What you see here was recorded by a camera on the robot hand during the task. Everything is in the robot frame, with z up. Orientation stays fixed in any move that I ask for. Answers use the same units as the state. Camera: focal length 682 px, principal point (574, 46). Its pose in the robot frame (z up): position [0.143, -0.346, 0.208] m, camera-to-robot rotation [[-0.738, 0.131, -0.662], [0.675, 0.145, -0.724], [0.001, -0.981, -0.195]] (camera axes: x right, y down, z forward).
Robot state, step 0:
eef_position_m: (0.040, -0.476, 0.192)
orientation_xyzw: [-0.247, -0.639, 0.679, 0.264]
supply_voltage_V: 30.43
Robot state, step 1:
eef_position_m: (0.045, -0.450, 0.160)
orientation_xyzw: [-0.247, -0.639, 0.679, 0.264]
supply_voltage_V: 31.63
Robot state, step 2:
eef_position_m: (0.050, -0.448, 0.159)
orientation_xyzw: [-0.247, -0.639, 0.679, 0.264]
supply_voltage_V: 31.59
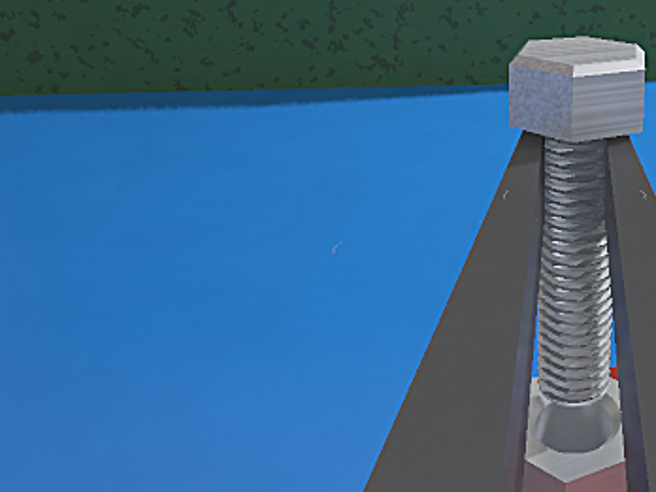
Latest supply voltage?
31.59 V
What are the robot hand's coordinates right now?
(0.050, -0.448, 0.159)
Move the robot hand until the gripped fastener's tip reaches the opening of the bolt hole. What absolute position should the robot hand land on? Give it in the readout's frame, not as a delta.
(0.052, -0.446, 0.153)
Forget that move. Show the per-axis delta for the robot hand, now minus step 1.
(0.005, 0.002, -0.001)
